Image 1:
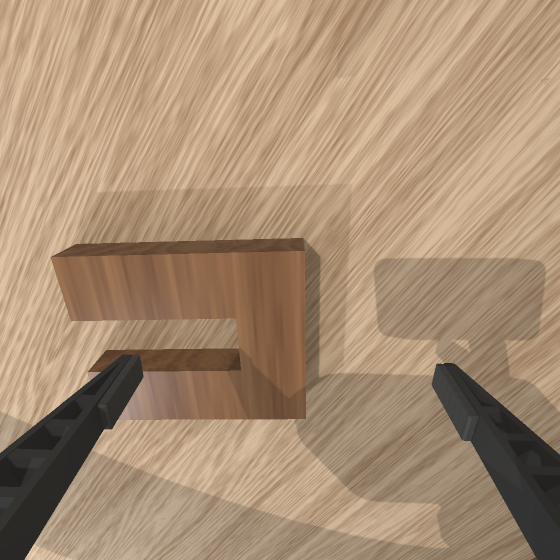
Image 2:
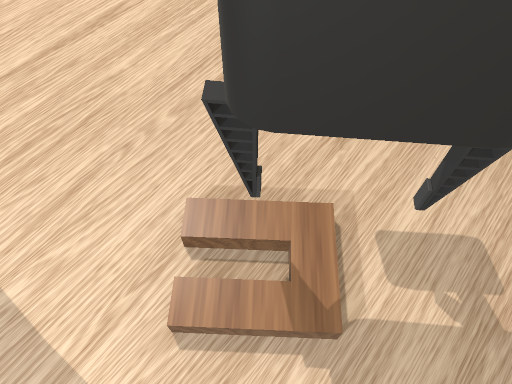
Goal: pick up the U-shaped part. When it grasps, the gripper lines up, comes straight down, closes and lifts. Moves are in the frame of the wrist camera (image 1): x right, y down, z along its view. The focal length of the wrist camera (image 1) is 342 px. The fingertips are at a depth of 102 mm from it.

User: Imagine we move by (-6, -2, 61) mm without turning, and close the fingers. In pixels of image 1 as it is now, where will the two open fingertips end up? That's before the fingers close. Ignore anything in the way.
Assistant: (181, 330) and (363, 335)

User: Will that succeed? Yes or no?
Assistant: Yes

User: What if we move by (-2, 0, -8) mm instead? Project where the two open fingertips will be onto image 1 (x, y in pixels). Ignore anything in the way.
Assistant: (124, 372) and (438, 381)

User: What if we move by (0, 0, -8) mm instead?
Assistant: (130, 373) and (446, 382)
